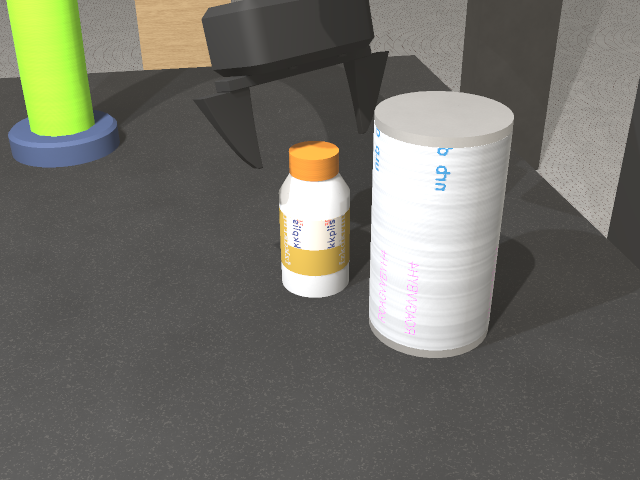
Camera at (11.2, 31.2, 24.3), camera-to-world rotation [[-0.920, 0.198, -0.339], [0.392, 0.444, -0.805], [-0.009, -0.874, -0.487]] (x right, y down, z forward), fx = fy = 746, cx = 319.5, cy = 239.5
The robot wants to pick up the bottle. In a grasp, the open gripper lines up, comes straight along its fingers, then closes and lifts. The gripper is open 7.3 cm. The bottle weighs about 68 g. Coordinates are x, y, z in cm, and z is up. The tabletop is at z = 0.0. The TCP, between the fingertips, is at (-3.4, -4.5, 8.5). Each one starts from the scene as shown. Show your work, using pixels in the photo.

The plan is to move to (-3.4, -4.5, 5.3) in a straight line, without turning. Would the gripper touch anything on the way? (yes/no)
Path of the gripper's tip: (313, 150) to (313, 201)
Height above the table: 8.5 cm to 5.3 cm
Nothing is in the way.
Answer: no

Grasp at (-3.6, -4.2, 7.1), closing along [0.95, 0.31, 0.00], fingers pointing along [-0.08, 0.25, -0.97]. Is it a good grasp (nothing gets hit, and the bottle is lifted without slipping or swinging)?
Open fingertips: (266, 194) and (364, 158)
Their height above the table: 7.1 cm
Way in: clear.
The fingers overlap it by 1.5 cm from their tips.
Width at the pads: 2.7 cm
Once gripped, the pads press on it head-on.
Weight: about 68 g
Center of mass: (314, 224)
The pads can hold that.
Answer: Yes.
